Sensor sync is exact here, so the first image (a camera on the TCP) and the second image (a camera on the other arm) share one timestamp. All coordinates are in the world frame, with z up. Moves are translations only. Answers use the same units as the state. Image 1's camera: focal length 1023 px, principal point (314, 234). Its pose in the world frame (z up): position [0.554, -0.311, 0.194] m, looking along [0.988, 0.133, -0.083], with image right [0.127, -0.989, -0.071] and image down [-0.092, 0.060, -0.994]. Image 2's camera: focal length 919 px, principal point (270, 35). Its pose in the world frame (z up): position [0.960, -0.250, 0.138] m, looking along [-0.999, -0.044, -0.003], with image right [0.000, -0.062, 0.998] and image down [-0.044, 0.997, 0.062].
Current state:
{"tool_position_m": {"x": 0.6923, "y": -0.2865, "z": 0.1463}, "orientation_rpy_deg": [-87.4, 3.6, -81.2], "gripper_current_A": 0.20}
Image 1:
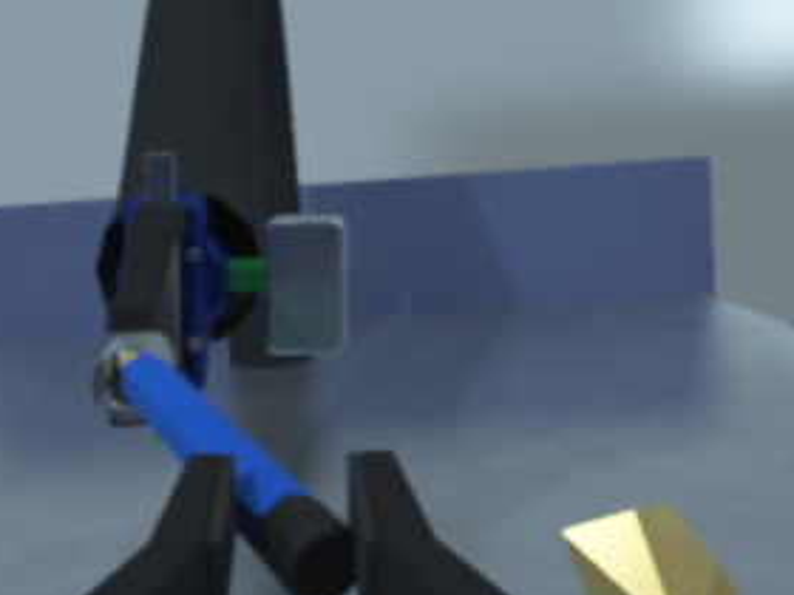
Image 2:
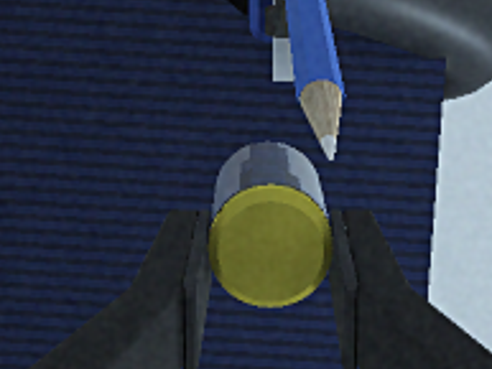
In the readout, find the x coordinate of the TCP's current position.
0.6923 m
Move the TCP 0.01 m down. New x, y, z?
{"x": 0.6923, "y": -0.2865, "z": 0.1363}
